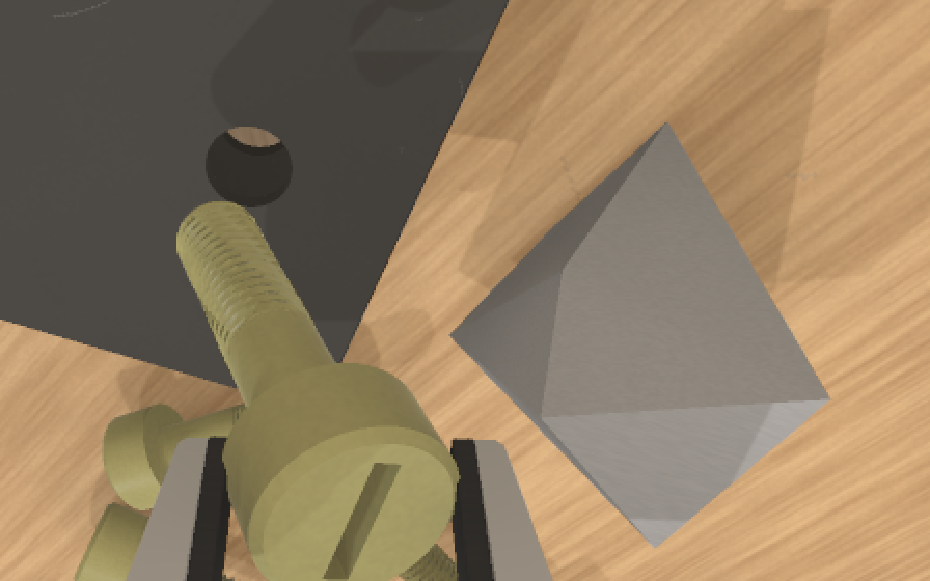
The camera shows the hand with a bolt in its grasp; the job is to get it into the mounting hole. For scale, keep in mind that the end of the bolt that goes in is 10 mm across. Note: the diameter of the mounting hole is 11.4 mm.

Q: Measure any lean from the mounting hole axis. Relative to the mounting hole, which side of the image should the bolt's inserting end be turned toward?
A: Right

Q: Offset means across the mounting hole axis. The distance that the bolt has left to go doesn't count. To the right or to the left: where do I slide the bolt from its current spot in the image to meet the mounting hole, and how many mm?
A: To the right, 2.5 mm

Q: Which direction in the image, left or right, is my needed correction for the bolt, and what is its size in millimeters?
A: Right, 2.5 mm
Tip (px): (216, 237)
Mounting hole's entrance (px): (249, 168)
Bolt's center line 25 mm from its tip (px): (275, 354)
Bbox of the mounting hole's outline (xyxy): [205, 126, 292, 207]
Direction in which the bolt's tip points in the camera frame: [-0.33, -0.61, 0.72]
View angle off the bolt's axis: 31°

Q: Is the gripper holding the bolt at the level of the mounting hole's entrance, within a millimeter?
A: No
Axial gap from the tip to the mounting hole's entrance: 18.5 mm
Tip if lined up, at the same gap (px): (237, 238)
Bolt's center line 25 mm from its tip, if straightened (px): (192, 362)
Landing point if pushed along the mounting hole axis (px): (229, 166)
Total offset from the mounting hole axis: 2.5 mm
